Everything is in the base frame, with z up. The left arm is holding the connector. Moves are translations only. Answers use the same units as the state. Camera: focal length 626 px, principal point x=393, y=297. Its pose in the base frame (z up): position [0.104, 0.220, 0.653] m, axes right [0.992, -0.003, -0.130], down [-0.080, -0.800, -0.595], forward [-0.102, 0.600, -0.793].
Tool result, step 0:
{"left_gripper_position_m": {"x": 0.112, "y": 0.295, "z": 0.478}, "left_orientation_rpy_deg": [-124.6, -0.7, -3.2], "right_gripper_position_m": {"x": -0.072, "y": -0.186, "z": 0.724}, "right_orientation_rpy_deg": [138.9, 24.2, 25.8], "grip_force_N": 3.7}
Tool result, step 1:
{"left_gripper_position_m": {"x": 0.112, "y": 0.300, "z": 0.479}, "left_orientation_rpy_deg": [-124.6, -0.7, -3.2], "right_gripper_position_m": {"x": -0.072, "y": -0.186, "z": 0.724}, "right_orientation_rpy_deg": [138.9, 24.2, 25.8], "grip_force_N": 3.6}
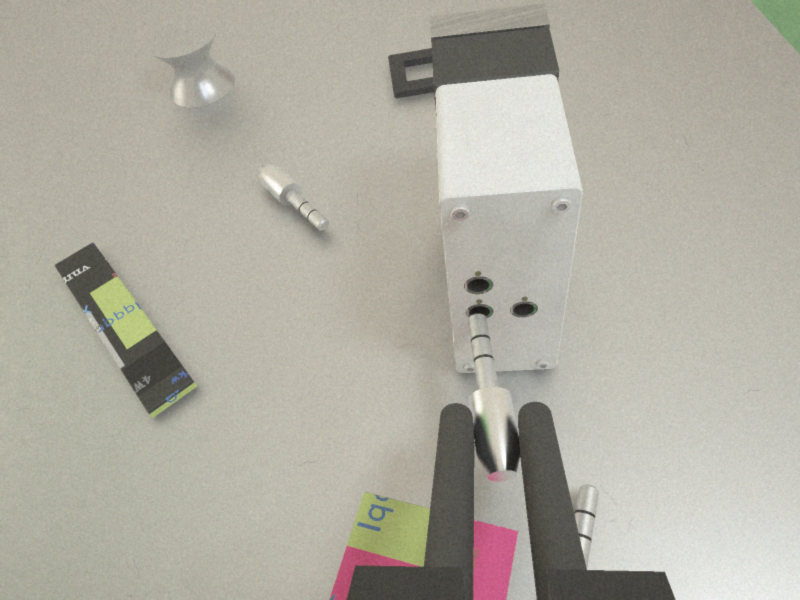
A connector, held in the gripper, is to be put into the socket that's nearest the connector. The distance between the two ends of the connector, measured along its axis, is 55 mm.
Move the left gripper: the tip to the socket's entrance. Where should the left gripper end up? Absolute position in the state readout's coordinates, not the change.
{"x": 0.113, "y": 0.302, "z": 0.479}
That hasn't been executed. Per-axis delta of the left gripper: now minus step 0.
{"x": 0.000, "y": 0.005, "z": 0.001}
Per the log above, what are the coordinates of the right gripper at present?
{"x": -0.072, "y": -0.186, "z": 0.724}
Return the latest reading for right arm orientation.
[138.9, 24.2, 25.8]
